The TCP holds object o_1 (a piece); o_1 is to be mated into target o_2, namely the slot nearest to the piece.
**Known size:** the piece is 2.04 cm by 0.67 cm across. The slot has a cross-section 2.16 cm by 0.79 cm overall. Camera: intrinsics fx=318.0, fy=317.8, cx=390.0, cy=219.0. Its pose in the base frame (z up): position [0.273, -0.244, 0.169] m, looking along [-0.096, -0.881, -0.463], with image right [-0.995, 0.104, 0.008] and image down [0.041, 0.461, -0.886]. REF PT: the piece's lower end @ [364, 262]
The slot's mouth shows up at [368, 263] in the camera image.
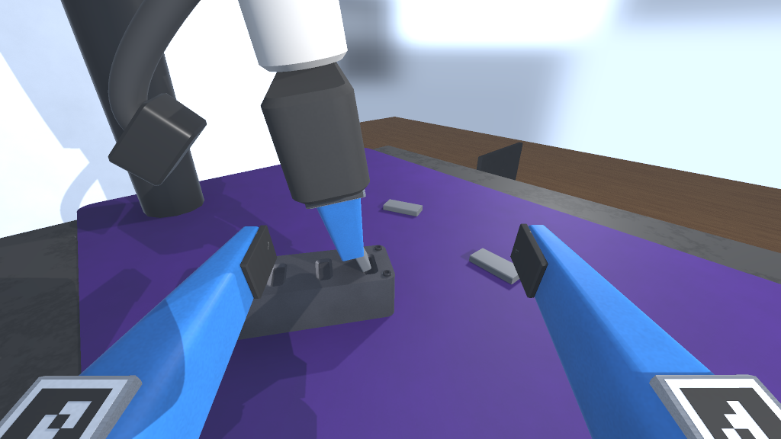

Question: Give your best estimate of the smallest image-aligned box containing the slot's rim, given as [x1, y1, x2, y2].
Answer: [360, 254, 376, 273]
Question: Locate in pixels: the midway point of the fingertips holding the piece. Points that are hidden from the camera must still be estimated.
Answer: [350, 242]
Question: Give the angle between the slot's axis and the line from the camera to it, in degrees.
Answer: 55 degrees
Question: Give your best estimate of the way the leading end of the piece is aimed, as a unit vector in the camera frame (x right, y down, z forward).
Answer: [0.35, 0.78, 0.52]
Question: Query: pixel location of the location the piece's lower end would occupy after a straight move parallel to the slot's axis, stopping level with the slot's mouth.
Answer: [364, 263]
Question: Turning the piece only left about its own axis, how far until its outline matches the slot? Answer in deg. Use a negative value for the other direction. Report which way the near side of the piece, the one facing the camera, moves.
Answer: 1
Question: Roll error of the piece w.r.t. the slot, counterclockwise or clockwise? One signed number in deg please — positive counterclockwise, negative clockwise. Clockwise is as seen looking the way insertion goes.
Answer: 1
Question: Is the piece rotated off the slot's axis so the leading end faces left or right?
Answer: right
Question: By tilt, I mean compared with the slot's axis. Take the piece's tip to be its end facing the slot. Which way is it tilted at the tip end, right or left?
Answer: right
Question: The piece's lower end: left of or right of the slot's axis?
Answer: left
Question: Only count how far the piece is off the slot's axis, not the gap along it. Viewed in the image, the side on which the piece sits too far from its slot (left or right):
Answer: Left
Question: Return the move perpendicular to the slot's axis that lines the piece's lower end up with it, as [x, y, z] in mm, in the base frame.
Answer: [-2.3, -0.2, 0.0]
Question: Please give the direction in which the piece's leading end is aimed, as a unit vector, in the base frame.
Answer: [-0.36, -0.06, -0.93]
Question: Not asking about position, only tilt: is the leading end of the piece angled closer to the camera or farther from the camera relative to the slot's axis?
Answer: farther
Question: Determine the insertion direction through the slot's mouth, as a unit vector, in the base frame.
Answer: [0.00, 0.00, -1.00]
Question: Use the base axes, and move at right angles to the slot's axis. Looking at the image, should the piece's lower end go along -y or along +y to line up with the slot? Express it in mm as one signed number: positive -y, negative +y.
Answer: 0
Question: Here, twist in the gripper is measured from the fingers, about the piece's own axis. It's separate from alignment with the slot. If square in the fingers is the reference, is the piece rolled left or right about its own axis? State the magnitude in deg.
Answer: right, 2 degrees
